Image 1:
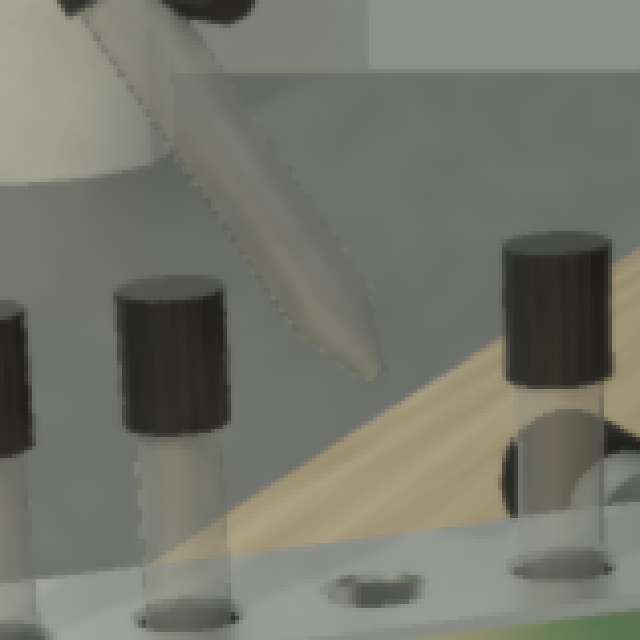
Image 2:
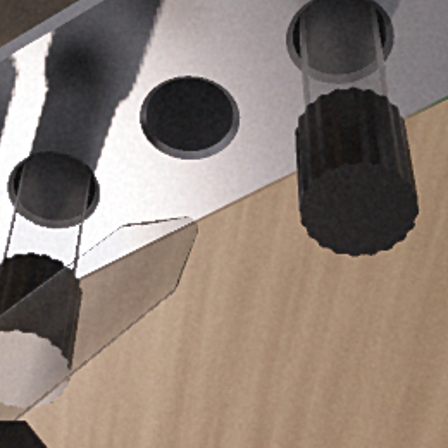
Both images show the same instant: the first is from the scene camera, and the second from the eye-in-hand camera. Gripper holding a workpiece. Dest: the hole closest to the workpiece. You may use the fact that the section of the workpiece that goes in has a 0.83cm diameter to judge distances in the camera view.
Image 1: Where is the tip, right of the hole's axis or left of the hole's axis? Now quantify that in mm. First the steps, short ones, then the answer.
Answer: Tip at (377, 376), hole at (377, 589)
Gap along the axis ≈ 21.0 mm
Pushed straight in, it lands at (385, 588)
Its miss has a component of 8.5 px right
Scale that way ≈ 10.31 px/mm
Offset = 8.5 / 10.31 = 0.8 mm
=> Right, 0.8 mm
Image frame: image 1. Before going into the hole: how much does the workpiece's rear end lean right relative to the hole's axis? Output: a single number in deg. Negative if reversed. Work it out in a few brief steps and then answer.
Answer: Tip at (377, 376)
30 mm back along its center line: (197, 111)
If it were straight, that would be at (365, 56)
The difference has a component of 170.9 px left
At about 10.75 px/mm, that's 170.9 / 10.75 = 15.9 mm
Its rear end leans asin(15.9 / 30) = 32° that way, so its tip points right
=> -32
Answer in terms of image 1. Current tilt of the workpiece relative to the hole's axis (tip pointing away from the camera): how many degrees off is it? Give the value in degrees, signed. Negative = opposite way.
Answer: -12
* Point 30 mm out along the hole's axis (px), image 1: (365, 283)
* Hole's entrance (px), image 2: (189, 118)
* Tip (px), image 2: (190, 225)
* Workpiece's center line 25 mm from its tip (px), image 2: (26, 353)
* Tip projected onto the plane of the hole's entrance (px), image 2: (195, 115)
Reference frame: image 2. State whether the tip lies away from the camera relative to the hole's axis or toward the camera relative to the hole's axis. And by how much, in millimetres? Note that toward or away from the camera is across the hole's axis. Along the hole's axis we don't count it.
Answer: Toward, 0.4 mm
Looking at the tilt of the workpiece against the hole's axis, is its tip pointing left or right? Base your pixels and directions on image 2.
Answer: Right
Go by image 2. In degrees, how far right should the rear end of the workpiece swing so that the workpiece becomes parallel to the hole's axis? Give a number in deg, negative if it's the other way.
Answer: 34
